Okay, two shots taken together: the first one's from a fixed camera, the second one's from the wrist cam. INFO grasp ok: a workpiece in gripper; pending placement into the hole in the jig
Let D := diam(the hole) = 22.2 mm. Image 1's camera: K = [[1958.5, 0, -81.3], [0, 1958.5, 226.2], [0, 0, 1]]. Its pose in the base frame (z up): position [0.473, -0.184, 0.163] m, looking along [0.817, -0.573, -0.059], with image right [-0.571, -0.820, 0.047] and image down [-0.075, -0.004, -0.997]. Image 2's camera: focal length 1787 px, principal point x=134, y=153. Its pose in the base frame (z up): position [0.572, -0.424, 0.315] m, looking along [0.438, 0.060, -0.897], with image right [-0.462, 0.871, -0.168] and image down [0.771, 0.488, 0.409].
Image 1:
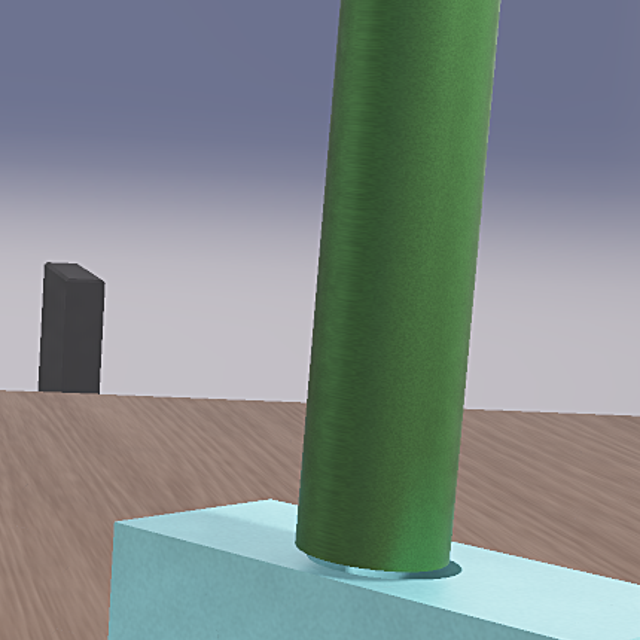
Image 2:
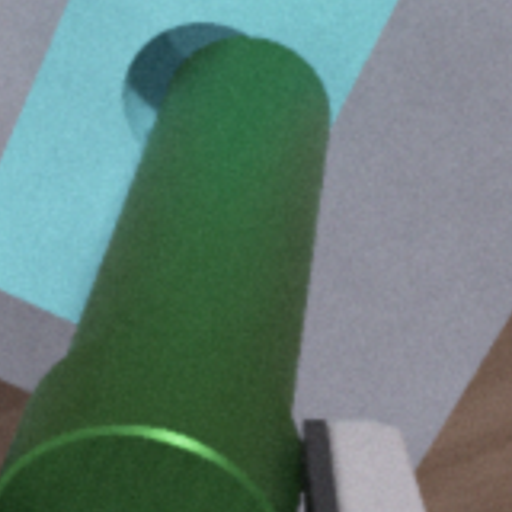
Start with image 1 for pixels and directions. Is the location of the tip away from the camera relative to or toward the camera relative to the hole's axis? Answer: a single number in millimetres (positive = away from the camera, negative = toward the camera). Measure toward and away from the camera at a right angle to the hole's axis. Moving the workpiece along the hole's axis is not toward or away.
-5.4

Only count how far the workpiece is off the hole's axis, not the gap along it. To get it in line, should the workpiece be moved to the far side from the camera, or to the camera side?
To the far side from the camera, 5.4 mm.

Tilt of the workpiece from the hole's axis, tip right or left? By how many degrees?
left, 1 degree

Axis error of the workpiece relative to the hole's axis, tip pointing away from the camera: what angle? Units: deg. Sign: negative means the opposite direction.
1

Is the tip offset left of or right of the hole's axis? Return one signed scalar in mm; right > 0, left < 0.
-1.8

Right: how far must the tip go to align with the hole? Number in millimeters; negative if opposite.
1.8
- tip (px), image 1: x=371, y=551
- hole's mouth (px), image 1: x=383, y=561
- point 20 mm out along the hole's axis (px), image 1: x=392, y=426
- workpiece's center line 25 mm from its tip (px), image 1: x=386, y=380
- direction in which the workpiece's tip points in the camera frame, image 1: [-0.06, 0.99, 0.09]
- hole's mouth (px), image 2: x=205, y=102
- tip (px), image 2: x=246, y=115
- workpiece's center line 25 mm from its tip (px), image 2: x=226, y=193
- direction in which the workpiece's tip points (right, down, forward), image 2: [0.15, -0.38, 0.91]
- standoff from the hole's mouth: 2.4 mm
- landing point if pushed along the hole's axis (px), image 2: x=248, y=108
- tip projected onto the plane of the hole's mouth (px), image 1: x=370, y=568

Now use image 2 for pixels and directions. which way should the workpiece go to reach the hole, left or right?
left

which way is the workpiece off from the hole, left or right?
right

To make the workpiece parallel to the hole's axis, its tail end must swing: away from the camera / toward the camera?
away

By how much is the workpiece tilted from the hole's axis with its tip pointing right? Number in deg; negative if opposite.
-1
